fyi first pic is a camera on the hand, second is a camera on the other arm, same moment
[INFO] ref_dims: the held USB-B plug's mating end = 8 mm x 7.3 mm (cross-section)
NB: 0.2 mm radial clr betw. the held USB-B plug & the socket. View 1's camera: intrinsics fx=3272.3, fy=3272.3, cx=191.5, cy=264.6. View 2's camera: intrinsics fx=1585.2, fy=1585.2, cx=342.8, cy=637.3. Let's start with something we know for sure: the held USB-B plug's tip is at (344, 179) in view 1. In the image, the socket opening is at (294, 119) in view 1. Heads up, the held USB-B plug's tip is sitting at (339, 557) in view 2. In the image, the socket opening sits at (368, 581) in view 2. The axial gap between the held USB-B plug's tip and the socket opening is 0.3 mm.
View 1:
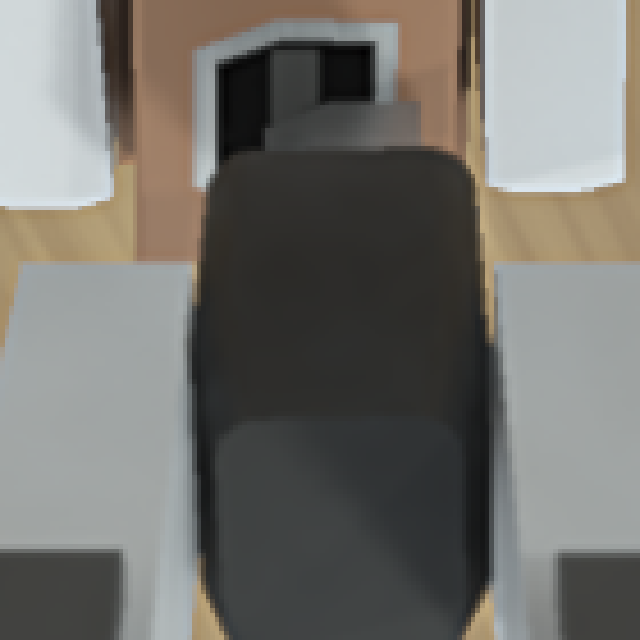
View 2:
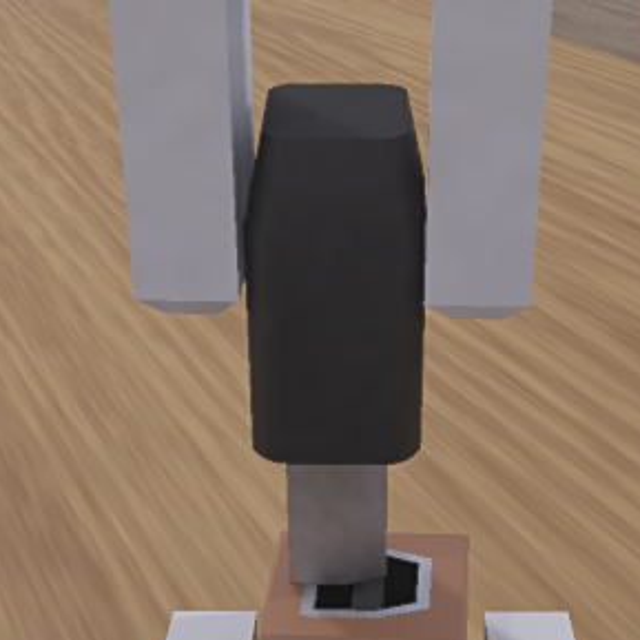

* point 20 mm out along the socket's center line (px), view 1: (293, 323)
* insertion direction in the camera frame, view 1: [0.03, -0.47, 0.88]
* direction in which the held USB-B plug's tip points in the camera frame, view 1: [0.05, -0.43, 0.90]
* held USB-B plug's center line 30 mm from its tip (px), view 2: (336, 178)
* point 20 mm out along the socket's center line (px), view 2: (366, 334)
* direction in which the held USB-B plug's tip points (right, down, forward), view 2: [0.00, 0.81, 0.59]
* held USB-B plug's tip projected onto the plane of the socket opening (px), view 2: (339, 561)
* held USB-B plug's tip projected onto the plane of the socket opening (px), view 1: (344, 176)
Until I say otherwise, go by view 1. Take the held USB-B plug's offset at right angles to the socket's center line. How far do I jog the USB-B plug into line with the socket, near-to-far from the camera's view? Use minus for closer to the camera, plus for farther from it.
-3 mm
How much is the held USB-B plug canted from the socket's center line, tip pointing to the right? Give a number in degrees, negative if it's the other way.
1
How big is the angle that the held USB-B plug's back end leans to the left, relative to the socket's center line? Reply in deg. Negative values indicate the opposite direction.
1
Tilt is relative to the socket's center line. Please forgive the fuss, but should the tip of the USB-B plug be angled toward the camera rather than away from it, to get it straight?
Yes
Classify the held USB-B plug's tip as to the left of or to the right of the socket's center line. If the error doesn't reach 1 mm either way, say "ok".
right
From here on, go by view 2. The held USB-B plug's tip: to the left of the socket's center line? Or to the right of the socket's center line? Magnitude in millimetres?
left, 2 mm
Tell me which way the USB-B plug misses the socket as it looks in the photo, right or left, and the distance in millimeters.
Left, 2 millimeters
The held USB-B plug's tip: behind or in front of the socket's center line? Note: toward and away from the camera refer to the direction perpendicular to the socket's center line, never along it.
behind
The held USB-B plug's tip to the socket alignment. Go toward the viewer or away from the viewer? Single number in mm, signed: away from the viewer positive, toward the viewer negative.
-3
